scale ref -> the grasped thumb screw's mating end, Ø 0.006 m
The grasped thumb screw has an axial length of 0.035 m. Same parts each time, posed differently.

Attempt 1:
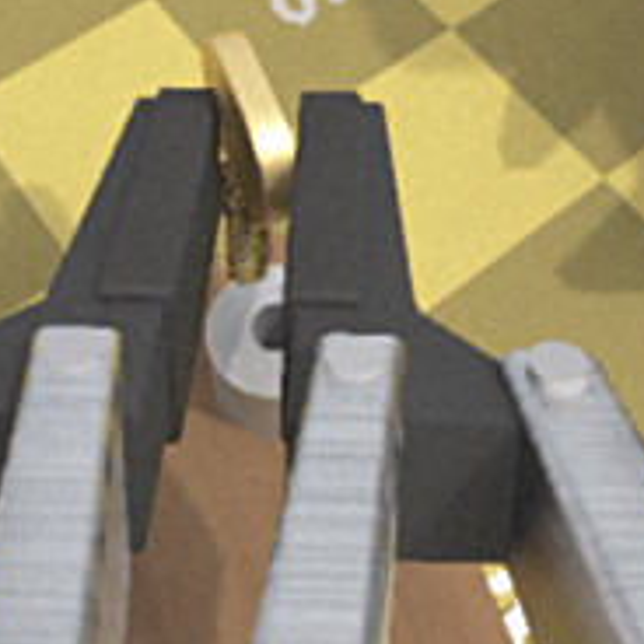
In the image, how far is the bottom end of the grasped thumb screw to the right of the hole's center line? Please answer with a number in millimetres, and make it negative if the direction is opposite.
-3.0
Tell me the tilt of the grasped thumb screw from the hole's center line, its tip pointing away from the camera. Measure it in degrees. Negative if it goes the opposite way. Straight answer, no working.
-5
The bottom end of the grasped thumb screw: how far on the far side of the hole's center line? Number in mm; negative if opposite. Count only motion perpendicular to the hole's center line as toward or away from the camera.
4.2
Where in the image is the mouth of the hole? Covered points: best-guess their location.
[276, 327]
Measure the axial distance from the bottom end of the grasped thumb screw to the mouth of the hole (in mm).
9.2

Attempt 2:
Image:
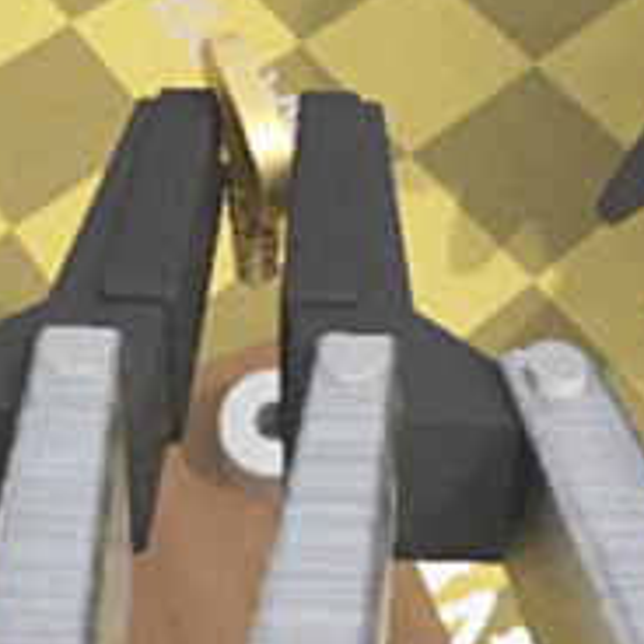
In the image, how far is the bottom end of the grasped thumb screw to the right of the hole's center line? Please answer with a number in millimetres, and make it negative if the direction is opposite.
-0.5
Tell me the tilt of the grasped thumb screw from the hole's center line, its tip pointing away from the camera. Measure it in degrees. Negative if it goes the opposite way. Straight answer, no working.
-7
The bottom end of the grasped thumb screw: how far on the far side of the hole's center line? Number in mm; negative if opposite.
-3.9
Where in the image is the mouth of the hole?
[273, 420]
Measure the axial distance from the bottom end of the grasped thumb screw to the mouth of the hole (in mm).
63.4

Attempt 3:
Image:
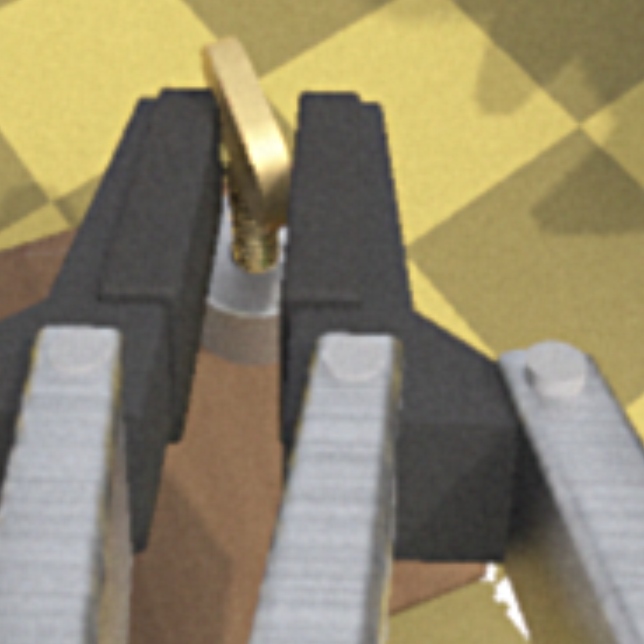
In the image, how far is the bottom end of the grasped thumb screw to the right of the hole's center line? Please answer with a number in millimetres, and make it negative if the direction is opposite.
0.4
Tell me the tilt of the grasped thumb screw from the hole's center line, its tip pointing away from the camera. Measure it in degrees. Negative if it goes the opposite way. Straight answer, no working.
1
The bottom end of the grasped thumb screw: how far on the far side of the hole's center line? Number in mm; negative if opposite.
-1.6
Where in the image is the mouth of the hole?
[254, 249]
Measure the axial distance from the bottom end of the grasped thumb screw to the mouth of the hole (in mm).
2.4

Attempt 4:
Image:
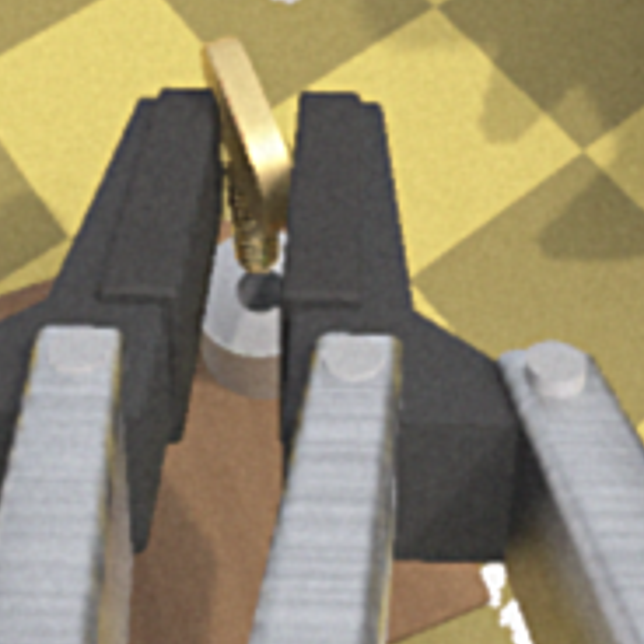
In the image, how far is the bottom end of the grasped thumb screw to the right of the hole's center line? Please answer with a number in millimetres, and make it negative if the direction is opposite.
0.0
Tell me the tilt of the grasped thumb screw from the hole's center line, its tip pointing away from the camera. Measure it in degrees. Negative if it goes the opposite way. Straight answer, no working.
0
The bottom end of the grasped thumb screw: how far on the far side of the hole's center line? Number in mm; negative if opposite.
0.0
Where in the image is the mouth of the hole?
[260, 289]
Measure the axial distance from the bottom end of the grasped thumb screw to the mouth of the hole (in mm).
10.6

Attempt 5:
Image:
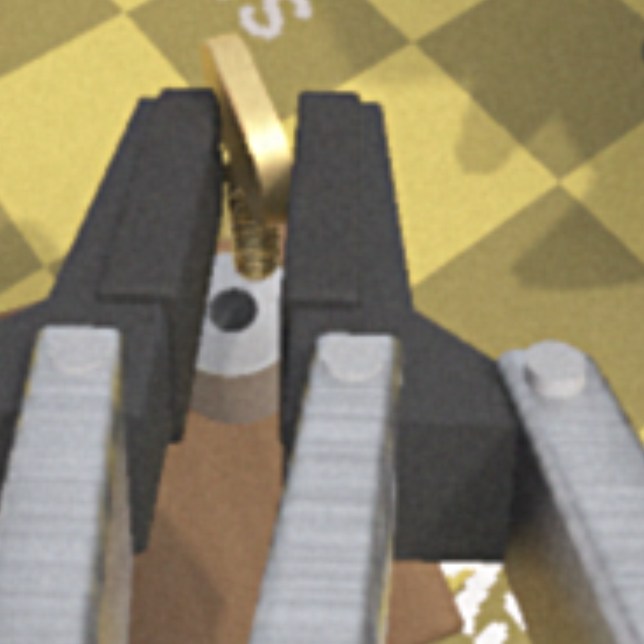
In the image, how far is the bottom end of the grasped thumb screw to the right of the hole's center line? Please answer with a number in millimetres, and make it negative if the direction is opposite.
3.4
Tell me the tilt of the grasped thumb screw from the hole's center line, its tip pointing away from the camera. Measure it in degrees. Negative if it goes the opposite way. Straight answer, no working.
0
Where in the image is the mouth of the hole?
[233, 310]
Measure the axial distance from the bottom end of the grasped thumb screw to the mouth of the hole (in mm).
12.4

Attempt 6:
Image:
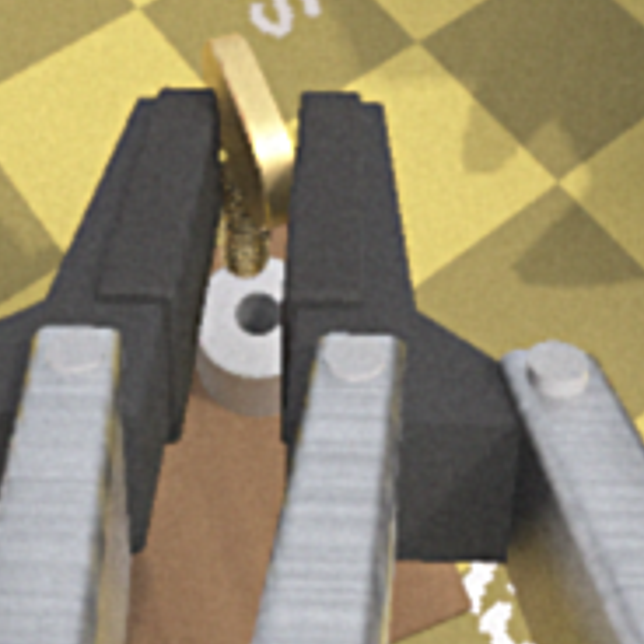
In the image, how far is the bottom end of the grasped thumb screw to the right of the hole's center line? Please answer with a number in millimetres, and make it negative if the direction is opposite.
-1.6
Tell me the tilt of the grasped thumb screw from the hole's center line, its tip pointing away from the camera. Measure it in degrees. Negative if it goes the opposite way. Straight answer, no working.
-2
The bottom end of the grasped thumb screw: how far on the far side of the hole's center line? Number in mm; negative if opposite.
-2.6
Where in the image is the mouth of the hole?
[258, 313]
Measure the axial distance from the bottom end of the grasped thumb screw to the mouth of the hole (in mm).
21.7

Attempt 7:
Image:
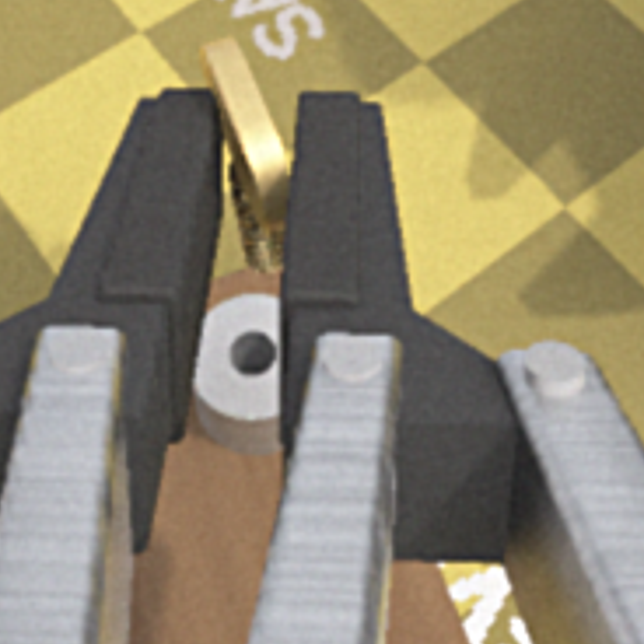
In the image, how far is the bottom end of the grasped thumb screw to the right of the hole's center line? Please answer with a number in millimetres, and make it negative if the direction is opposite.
2.9
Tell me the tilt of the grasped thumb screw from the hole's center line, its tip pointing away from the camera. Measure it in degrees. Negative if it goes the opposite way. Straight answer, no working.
0
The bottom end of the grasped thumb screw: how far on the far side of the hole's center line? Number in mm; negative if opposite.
3.6
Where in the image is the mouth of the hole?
[253, 353]
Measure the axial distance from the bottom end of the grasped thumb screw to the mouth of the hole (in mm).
22.5
